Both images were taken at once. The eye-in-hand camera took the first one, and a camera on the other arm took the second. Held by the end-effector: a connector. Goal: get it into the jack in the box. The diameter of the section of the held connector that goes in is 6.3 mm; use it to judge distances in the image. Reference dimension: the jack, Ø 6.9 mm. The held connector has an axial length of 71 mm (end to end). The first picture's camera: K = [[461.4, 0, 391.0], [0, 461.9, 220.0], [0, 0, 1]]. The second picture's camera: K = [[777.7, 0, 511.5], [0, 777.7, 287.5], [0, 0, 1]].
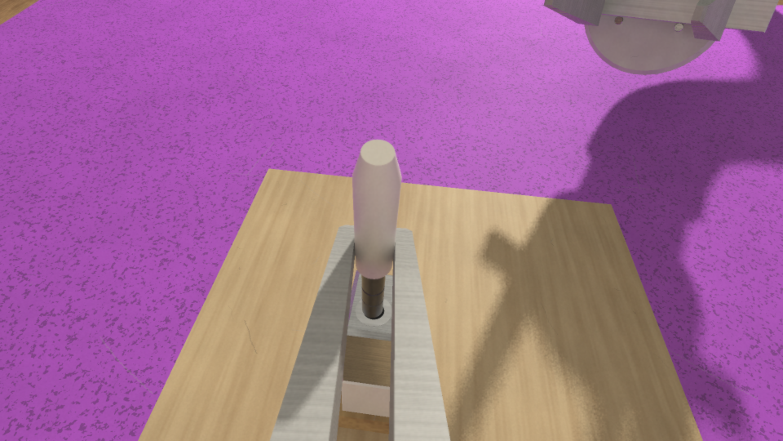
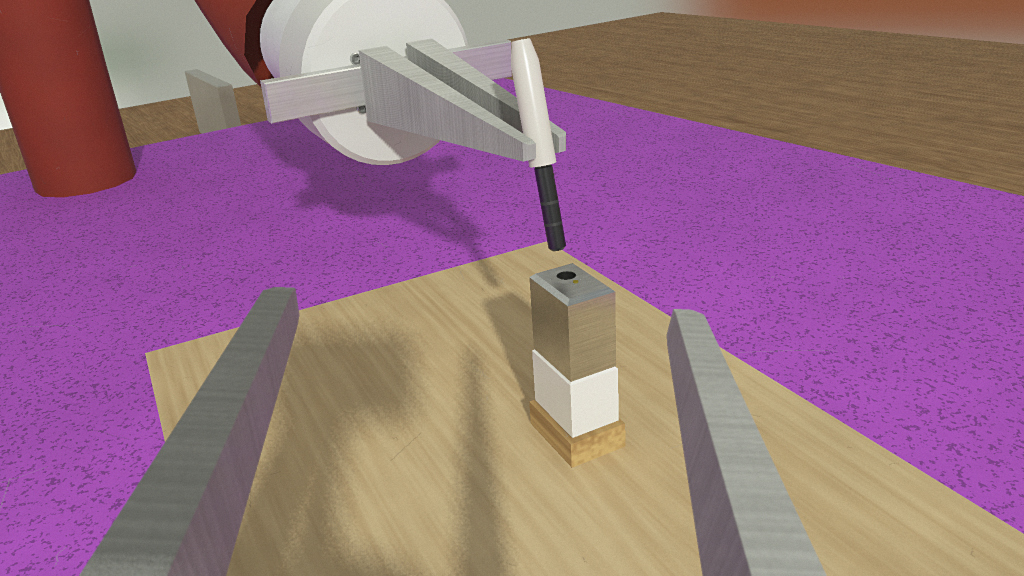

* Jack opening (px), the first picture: (373, 310)
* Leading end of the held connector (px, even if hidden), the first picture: (372, 309)
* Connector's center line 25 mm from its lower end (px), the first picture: (373, 271)
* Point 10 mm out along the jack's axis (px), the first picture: (374, 291)
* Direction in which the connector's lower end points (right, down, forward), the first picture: [-0.05, 0.55, 0.83]
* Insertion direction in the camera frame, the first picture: [-0.06, 0.73, 0.68]
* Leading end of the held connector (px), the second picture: (557, 249)
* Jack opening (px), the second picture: (566, 275)
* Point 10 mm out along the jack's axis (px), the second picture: (565, 249)
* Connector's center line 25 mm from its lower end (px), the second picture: (545, 178)
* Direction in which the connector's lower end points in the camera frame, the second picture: [0.18, 0.95, 0.25]
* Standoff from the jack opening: 8.0 mm
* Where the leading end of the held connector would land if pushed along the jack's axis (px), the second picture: (558, 270)
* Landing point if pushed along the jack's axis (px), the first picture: (371, 324)
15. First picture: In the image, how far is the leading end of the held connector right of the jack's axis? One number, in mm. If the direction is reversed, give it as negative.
-0.5
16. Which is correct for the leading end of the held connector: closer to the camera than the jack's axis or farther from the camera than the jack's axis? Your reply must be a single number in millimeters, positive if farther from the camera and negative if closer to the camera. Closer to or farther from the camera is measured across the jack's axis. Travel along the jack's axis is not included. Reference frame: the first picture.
-5.2
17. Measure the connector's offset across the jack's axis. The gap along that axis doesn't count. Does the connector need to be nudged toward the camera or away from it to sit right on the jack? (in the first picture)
Away from it
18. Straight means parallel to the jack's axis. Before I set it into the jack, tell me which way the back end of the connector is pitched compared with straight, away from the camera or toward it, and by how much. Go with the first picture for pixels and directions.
Toward the camera by 13.3°
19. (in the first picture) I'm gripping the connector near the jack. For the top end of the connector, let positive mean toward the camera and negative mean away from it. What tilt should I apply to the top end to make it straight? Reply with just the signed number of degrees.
-13.3
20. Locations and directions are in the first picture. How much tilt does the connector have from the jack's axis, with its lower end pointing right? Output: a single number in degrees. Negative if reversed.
+0.3
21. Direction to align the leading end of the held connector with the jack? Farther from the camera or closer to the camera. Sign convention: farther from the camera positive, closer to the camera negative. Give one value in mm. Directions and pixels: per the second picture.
-4.5
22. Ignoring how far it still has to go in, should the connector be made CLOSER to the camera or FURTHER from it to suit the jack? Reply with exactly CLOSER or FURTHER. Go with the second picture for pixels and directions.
CLOSER
